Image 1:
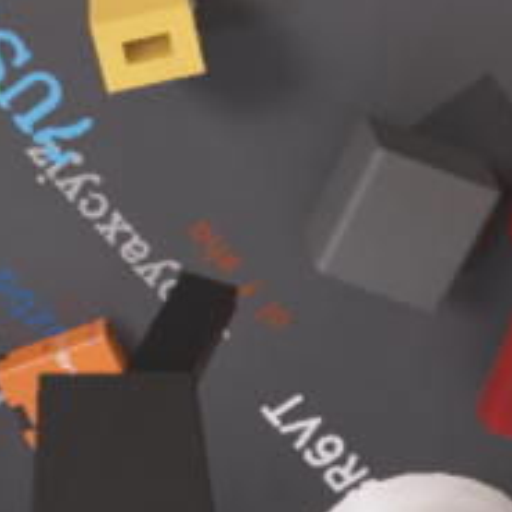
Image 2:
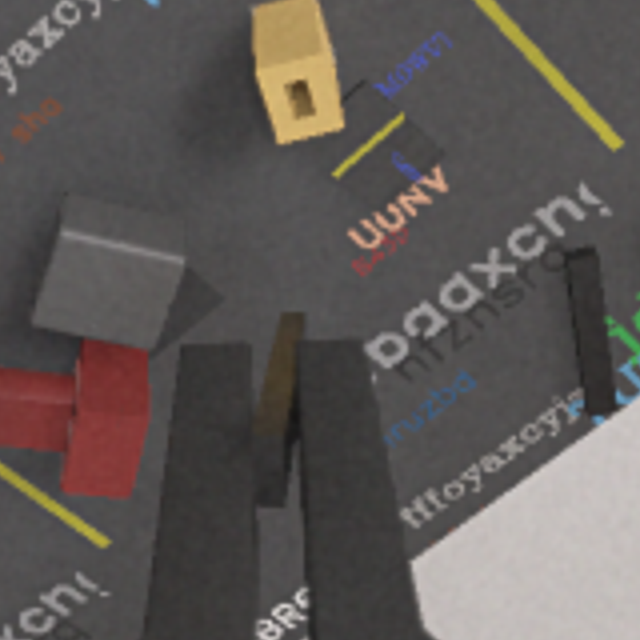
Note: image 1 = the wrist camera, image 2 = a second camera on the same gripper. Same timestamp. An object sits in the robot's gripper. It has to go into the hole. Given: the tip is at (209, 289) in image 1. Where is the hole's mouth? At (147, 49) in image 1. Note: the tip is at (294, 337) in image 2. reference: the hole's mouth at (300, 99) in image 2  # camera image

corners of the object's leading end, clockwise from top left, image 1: (182, 270), (237, 286), (236, 308), (182, 291)
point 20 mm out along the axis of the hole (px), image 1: (153, 98)
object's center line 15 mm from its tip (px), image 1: (172, 357)
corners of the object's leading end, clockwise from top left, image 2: (281, 312), (305, 312), (307, 363), (282, 363)
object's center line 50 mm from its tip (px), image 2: (271, 451)
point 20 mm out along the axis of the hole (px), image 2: (304, 148)
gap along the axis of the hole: 70 mm
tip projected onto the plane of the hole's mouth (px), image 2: (280, 122)
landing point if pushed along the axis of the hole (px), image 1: (176, 69)

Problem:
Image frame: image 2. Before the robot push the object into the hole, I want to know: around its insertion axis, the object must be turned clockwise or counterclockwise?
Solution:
Counterclockwise

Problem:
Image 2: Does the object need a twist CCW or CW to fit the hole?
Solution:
It needs a 14° twist CCW.

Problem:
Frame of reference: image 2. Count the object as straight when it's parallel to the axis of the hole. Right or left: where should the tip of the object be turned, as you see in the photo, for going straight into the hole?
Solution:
left

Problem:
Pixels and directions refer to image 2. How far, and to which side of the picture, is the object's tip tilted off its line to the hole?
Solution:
4° to the right

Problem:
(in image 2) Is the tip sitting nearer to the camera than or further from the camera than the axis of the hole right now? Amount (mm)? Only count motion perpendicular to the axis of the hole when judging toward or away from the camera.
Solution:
further, 5 mm

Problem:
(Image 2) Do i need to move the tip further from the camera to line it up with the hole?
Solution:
no

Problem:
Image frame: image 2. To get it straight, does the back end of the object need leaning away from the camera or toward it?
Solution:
Away from the camera

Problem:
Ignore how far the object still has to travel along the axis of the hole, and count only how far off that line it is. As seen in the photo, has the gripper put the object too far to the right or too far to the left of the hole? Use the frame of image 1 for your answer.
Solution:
It has put it too far to the right.

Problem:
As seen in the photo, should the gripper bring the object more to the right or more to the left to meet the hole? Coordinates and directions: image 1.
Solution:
It should bring it more to the left.
